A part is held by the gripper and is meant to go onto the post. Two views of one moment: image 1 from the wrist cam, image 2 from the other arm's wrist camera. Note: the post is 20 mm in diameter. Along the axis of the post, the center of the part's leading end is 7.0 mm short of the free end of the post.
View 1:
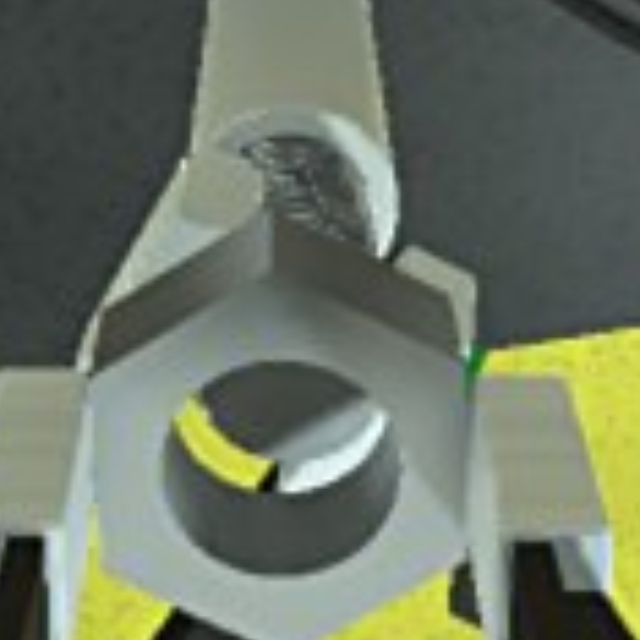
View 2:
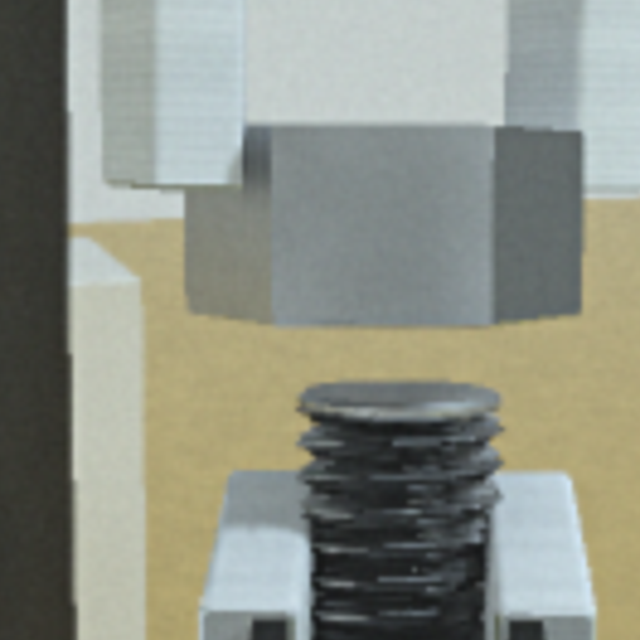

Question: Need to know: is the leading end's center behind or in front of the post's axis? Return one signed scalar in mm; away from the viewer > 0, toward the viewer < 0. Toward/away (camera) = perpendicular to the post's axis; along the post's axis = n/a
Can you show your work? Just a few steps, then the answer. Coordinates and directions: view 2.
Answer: View 2: leading end at [384, 315], post at [400, 390]
View 1: leading end at [280, 393], post at [291, 376]
Let g be the gap along the axis, d the offset away from view 2's camera, and s the offset to the right in view 2
s ≈ -1.6 mm
In view 2 it looks 7.1 mm out along the axis: 0.99 g + 0.12 d = 7.1
In view 1 it looks 1.5 mm out along the axis: 0.41 g - 0.81 d + 0.43 s = 1.5
Solving: g = 7.1 mm, d = 0.9 mm
=> 0.9

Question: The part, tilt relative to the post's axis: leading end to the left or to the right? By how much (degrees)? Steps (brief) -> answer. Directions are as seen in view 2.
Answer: Leading end at [384, 315]
10 mm back along its center line: [384, 207]
If it were straight, that would be at [385, 207]
The difference has a component of 0.5 px to the left
At about 10.8 px/mm, that's 0.5 / 10.8 = 0.0 mm
Its back end leans asin(0.0 / 10) = 0° that way
=> 0 deg

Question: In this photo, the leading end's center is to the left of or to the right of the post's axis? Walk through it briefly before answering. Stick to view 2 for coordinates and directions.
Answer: Leading end at [384, 315], post at [400, 390]
Gap along the axis ≈ 7.0 mm
Pushed straight on, it lands at [383, 389]
Its miss has a component of 17.4 px to the left
Scale that way ≈ 10.67 px/mm
Offset = 17.4 / 10.67 = 1.6 mm
=> Left

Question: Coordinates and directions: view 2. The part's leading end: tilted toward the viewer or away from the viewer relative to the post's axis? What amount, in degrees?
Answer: 1 deg toward

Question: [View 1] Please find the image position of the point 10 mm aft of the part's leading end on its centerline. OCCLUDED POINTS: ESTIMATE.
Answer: [280, 437]

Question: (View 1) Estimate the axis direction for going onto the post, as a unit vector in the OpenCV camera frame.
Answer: [0.00, -0.39, 0.92]

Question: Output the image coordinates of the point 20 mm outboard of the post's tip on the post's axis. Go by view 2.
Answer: [403, 175]

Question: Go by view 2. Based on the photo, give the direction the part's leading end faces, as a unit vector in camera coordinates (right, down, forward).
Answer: [-0.01, 0.99, 0.13]

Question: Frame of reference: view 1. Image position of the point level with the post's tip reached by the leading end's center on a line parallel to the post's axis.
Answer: [280, 362]

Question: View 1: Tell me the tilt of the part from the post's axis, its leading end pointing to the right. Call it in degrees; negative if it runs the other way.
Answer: 0
